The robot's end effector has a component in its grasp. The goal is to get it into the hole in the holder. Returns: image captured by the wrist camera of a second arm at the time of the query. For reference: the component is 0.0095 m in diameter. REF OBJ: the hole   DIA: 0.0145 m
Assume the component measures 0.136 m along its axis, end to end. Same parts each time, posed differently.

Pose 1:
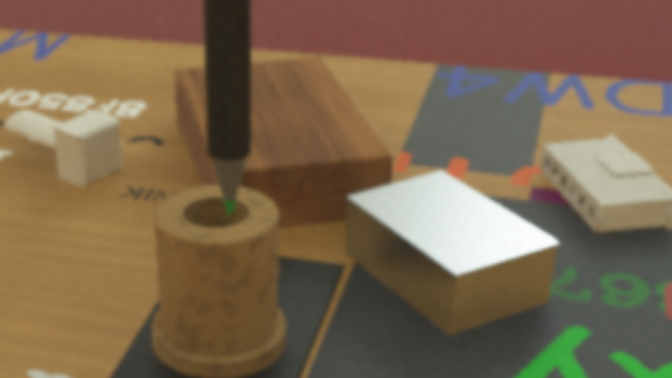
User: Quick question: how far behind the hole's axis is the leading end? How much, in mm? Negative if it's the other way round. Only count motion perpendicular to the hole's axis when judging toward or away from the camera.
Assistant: -1
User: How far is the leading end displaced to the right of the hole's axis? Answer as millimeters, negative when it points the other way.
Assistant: 3
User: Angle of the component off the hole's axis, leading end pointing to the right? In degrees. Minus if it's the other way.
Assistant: 0
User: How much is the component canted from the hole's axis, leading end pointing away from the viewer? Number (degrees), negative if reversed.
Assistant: 0
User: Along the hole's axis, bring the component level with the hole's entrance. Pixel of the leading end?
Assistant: (230, 213)
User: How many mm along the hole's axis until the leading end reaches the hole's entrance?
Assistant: 0 mm

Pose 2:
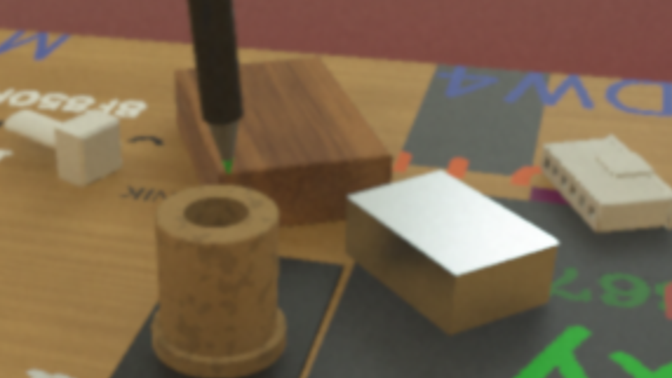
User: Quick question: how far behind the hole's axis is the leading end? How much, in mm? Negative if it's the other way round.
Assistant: 14
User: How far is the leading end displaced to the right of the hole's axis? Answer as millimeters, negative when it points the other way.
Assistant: 3
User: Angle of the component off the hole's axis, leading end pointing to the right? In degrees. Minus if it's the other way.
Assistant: 5
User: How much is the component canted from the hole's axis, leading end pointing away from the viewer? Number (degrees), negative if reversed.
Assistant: 6
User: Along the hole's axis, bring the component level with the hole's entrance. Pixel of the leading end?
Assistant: (228, 183)
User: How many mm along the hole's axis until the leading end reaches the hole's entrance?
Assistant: 3 mm

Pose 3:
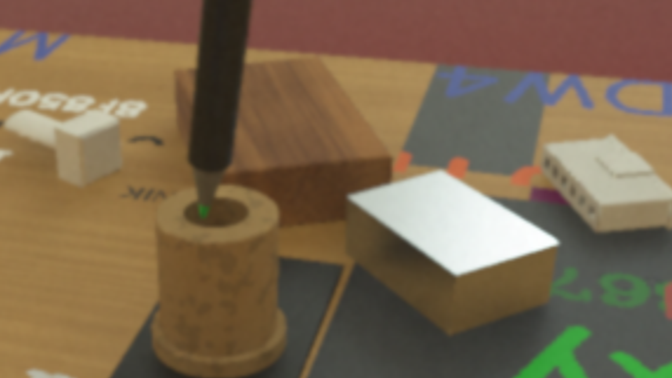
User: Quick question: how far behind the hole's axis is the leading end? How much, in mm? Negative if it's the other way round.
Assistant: -3
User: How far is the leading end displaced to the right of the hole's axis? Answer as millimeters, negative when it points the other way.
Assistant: -3
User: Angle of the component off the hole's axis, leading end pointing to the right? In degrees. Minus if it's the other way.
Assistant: -6
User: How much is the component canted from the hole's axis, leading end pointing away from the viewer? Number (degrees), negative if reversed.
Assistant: 8
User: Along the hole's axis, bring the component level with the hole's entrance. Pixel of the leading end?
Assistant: (203, 219)
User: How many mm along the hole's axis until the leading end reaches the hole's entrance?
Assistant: 1 mm

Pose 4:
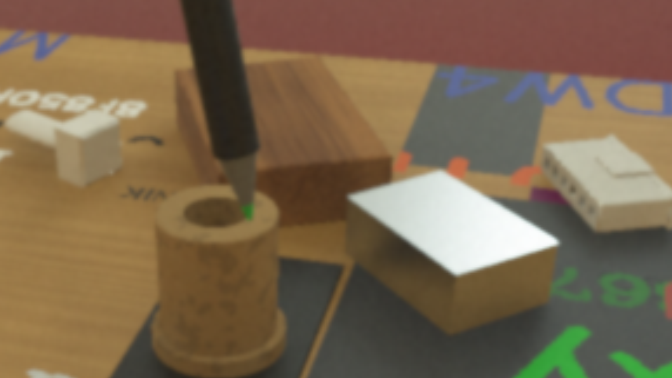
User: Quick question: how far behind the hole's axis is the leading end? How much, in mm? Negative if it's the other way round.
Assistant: -21
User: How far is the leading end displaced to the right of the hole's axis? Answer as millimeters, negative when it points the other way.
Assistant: 7
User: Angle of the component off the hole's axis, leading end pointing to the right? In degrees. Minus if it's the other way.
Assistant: 10
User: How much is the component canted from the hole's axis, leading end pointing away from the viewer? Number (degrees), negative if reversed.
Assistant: -5
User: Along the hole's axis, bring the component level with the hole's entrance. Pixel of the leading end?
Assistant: (250, 260)
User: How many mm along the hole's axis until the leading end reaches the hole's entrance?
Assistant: 9 mm

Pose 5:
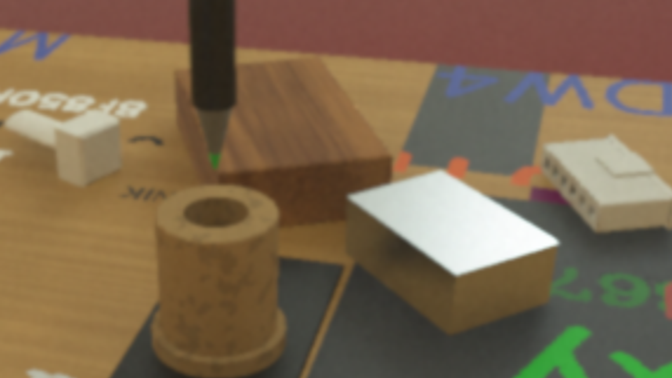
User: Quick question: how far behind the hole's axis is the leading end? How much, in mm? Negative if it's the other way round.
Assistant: 0
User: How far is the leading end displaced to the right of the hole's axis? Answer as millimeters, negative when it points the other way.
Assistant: 0
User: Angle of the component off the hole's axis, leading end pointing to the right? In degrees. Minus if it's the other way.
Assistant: 0
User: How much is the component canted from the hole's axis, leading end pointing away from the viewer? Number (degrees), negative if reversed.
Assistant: 0
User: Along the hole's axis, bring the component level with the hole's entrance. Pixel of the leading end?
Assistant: (216, 212)
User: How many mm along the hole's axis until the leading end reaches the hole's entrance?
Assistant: 11 mm

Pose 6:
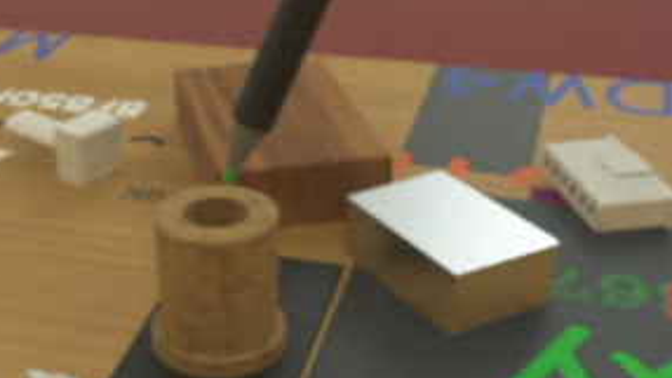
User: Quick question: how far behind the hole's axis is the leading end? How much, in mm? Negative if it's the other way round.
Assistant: 0
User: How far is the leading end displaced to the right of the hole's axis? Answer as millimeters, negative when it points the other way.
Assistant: 2
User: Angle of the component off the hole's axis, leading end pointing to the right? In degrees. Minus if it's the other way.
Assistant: -23
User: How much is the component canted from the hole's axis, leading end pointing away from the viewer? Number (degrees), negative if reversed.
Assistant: -5
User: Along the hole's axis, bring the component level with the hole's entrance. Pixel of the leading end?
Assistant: (225, 212)
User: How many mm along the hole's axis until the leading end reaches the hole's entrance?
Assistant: 7 mm

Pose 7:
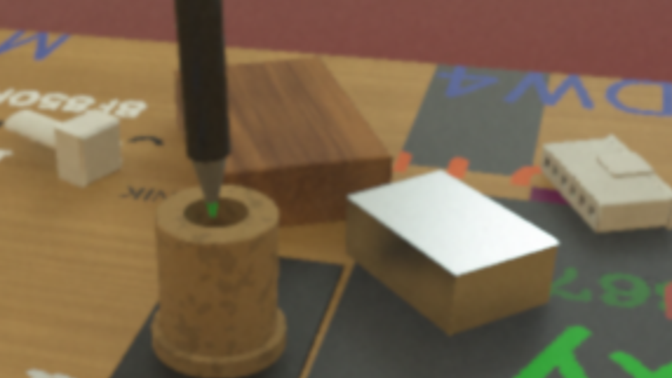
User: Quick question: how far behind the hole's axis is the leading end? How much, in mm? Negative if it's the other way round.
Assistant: -5
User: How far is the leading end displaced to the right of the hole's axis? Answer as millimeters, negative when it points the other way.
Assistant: -1
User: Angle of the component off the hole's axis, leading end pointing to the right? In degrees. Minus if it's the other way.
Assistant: 2
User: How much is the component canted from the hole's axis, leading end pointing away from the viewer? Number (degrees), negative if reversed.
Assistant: 0
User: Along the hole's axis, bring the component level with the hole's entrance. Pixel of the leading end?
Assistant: (213, 223)
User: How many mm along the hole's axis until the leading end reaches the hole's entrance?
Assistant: 2 mm

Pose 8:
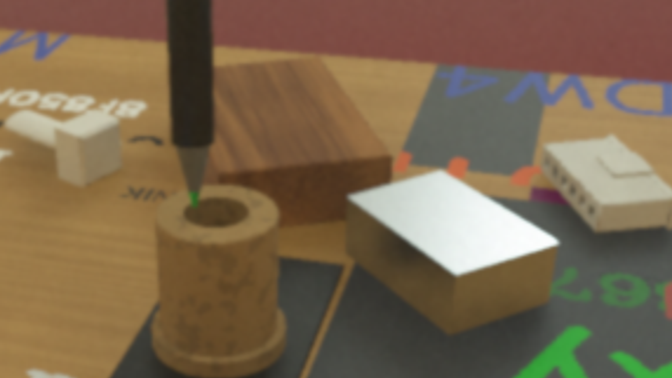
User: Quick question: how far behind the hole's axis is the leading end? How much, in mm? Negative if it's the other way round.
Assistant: 1
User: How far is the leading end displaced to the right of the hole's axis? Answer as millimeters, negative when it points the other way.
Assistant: -5
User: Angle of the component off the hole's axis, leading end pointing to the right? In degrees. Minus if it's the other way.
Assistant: 0
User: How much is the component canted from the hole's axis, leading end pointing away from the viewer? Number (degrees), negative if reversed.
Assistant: -7
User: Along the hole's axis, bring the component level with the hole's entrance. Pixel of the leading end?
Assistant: (194, 210)
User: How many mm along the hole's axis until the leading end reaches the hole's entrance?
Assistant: 1 mm
